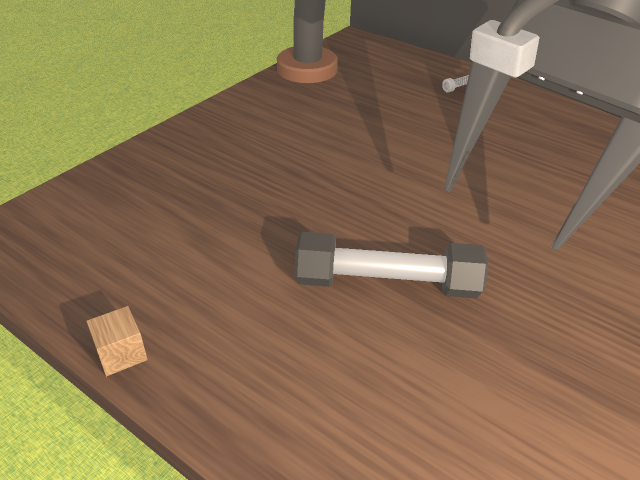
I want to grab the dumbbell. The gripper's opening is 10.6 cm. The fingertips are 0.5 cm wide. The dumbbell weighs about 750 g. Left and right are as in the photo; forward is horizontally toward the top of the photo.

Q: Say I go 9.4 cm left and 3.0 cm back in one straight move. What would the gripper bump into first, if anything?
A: Nothing
